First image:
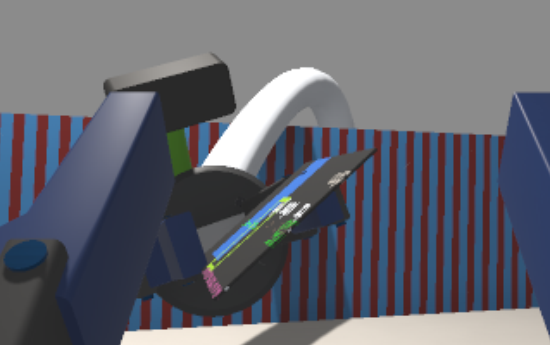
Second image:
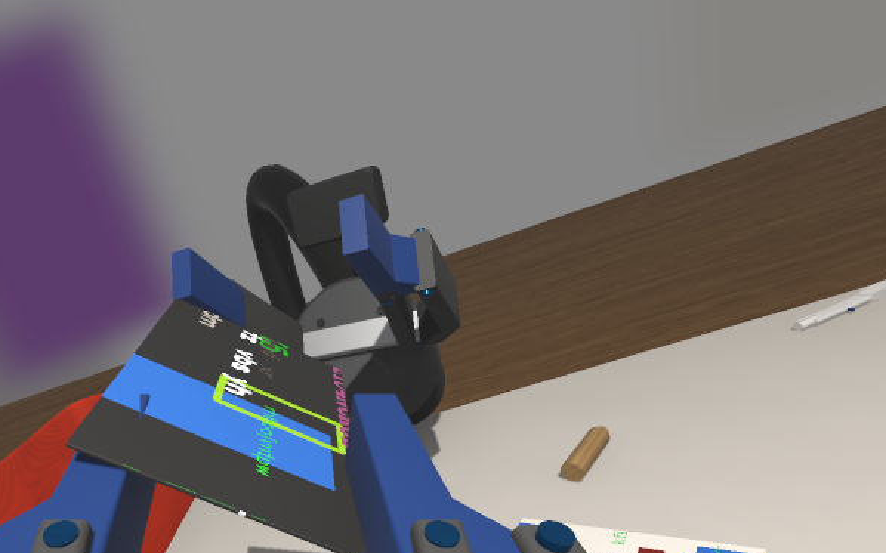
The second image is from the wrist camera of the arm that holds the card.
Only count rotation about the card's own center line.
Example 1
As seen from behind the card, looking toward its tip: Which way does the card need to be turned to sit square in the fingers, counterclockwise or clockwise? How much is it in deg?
Counterclockwise, 23.1 degrees
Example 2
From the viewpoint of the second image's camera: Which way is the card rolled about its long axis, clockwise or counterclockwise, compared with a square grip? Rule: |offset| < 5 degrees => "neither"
Clockwise
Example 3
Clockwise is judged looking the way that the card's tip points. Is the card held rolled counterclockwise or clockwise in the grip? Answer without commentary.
Clockwise
